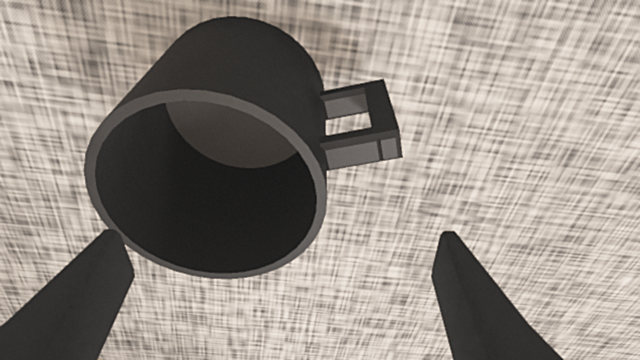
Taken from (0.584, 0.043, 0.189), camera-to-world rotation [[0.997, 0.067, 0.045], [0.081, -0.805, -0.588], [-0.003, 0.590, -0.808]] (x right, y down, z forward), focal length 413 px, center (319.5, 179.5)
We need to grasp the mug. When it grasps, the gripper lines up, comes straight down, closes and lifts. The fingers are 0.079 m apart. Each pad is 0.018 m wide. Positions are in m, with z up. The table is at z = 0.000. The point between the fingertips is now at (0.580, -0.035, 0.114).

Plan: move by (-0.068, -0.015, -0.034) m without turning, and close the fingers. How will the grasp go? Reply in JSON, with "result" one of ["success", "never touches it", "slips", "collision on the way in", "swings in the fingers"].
{"result": "never touches it"}

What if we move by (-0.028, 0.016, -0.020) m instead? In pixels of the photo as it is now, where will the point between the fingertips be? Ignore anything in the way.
(184, 152)

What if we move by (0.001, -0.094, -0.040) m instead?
(286, 330)

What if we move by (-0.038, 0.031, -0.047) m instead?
(169, 58)
